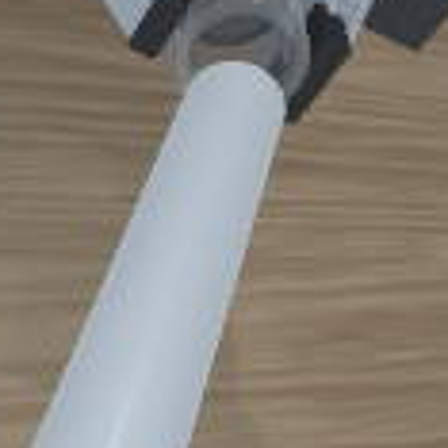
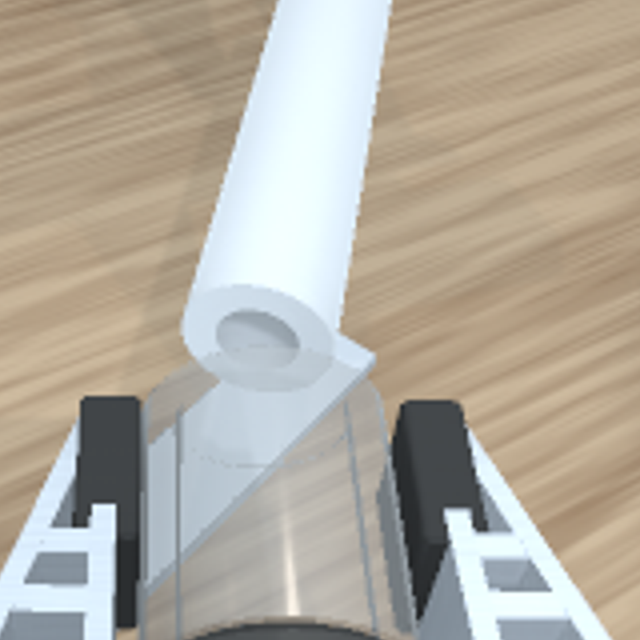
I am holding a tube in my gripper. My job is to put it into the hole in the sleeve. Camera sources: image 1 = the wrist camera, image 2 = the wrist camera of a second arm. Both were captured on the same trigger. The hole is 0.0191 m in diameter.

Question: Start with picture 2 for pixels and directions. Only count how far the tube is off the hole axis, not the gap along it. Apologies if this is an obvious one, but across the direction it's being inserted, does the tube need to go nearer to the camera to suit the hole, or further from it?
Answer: nearer

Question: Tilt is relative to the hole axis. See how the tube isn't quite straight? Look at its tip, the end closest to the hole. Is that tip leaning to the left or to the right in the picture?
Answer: Left

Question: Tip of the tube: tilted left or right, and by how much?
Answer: Left by 13°

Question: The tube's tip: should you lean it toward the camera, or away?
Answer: away

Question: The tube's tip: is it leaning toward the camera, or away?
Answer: toward
